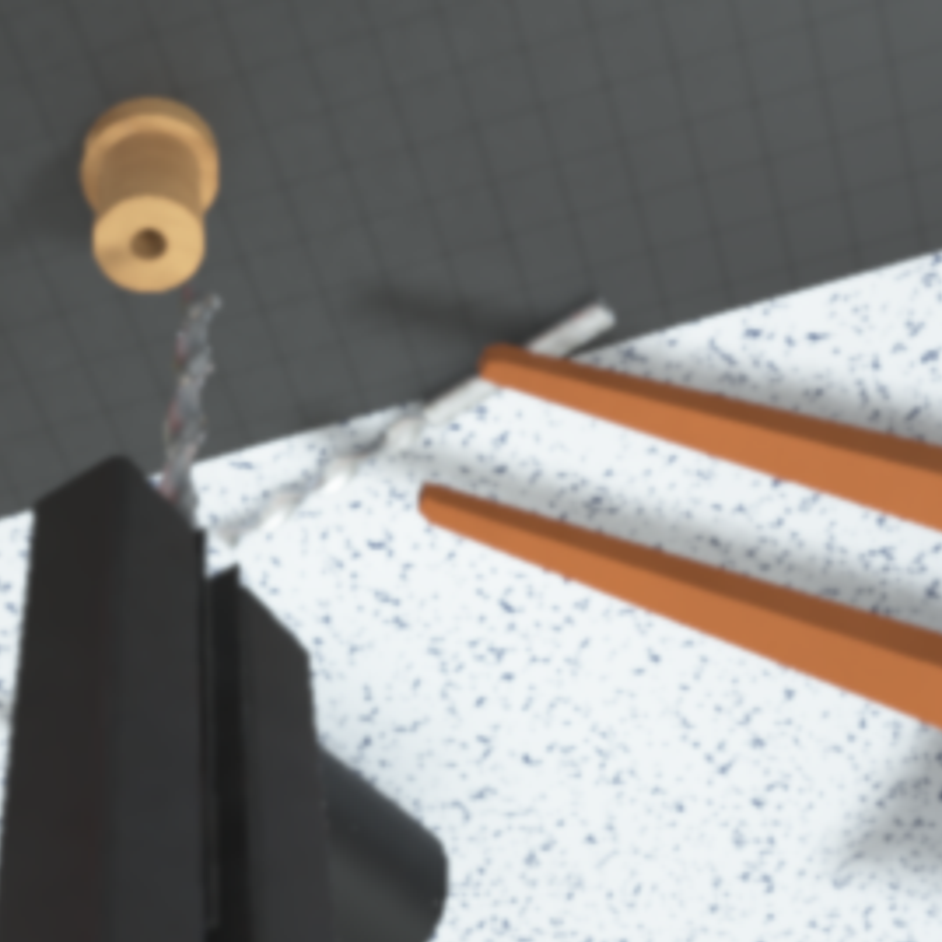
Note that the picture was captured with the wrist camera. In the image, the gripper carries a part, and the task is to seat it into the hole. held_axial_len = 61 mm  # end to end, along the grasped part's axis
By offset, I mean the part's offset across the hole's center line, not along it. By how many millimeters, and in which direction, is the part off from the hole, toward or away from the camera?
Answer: 4.3 mm toward the camera

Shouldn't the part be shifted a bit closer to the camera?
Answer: No

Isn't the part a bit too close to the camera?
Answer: Yes

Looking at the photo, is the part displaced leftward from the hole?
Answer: No

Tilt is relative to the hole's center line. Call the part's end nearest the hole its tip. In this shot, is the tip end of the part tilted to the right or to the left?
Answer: It's tilted to the right.

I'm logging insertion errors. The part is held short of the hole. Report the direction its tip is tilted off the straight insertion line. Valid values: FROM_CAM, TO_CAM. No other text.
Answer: TO_CAM

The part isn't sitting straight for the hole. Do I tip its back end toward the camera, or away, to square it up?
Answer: Toward
